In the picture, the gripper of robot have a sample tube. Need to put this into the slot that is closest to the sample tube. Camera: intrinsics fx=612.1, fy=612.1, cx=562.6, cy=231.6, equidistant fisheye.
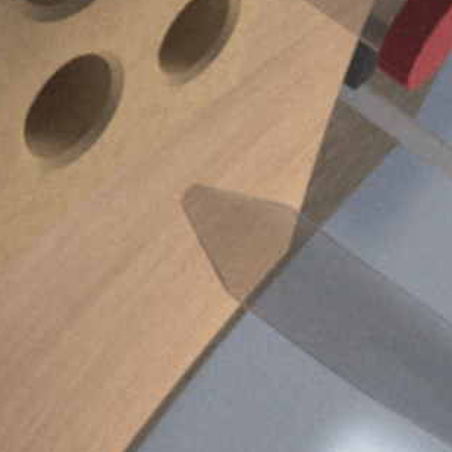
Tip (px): (189, 194)
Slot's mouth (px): (74, 112)
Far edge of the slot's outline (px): (97, 132)
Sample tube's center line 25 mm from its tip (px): (292, 275)
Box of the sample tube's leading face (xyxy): [180, 183, 197, 205]
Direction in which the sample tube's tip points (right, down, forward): [-0.81, -0.58, -0.14]

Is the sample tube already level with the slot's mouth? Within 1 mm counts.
No
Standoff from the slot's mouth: 29.3 mm
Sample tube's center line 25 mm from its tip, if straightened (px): (292, 275)
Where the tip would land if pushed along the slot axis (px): (91, 109)
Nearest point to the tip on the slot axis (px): (173, 200)

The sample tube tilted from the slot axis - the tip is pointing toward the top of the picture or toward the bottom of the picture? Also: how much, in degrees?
0.0 degrees

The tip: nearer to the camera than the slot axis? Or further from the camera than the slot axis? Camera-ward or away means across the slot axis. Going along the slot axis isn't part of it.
Further

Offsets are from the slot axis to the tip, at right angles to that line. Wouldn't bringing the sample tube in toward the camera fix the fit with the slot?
Yes

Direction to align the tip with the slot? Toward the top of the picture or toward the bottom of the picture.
Down

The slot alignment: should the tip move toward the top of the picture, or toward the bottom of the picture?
Down
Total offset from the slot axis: 5.0 mm
